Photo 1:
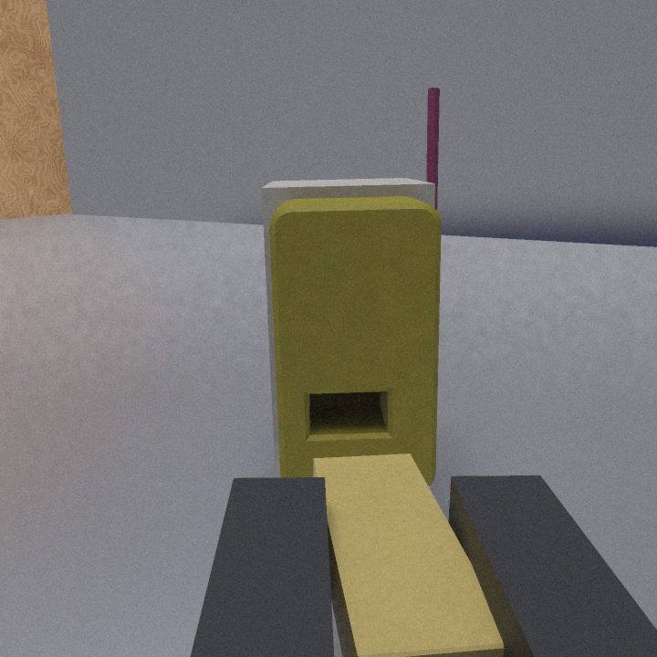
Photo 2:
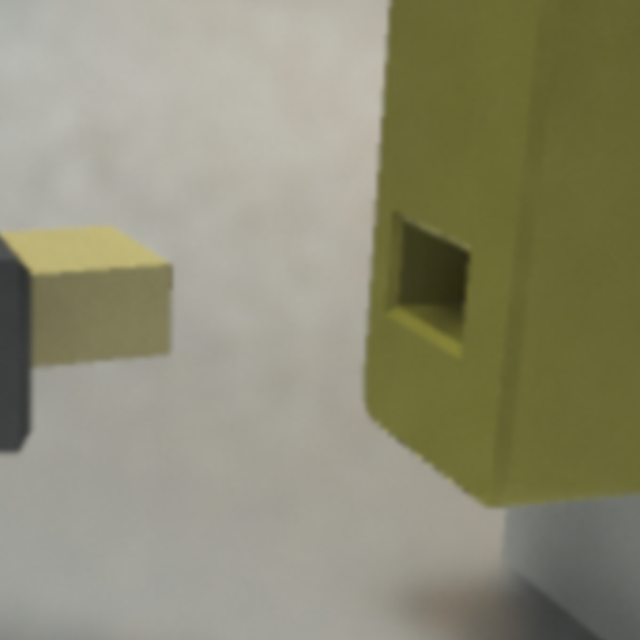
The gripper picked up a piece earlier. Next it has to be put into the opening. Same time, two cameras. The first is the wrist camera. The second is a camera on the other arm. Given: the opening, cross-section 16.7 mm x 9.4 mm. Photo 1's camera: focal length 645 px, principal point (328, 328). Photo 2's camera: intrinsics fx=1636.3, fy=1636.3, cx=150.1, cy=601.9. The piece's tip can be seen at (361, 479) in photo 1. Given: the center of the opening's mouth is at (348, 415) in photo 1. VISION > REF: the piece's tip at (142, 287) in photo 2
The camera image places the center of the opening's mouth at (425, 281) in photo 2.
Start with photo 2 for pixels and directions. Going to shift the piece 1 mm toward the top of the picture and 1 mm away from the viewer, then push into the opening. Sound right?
No. That move goes the wrong way. Tilt the piece's rear end 5 degrees away from the viewer, pivoting on its tip. Shift the piece 1 mm toward the bottom of the picture and 1 mm away from the viewer. Then push it straight in.
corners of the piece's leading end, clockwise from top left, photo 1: (313, 457), (409, 452), (407, 500), (313, 505)
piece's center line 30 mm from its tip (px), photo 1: (403, 597)
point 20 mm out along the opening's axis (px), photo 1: (355, 457)
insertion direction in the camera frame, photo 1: [-0.03, -0.25, 0.97]
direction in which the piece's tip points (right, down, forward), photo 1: [-0.12, -0.25, 0.96]
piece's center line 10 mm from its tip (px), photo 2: (43, 295)
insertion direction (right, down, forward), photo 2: [0.96, -0.10, 0.26]
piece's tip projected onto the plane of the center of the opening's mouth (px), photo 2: (427, 272)
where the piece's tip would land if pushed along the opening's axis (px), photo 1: (350, 410)

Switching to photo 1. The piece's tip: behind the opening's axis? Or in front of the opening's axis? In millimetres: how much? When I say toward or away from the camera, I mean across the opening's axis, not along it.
in front, 1 mm

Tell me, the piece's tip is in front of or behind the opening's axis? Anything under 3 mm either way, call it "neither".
neither

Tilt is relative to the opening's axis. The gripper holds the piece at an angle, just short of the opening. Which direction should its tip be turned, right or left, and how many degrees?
Right, 5 degrees
